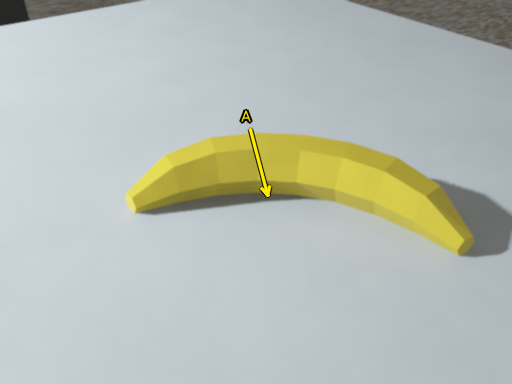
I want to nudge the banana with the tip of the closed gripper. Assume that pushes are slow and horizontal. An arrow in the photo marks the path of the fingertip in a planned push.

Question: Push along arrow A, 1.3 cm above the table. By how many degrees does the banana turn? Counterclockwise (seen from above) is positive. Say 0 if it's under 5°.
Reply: 36
